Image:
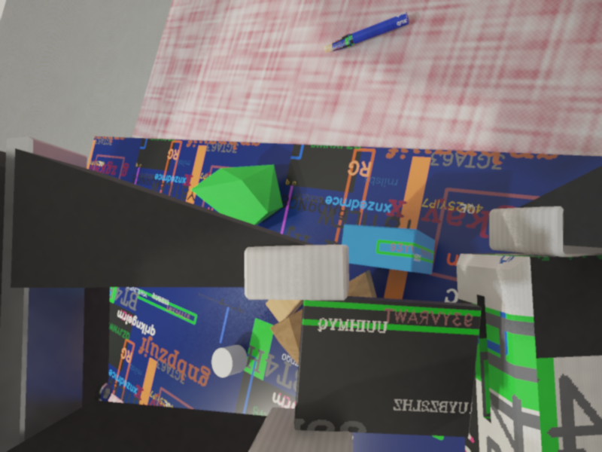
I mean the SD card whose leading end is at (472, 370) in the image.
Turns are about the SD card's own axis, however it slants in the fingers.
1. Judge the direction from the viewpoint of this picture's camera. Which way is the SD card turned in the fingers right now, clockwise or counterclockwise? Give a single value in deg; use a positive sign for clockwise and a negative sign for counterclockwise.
+6
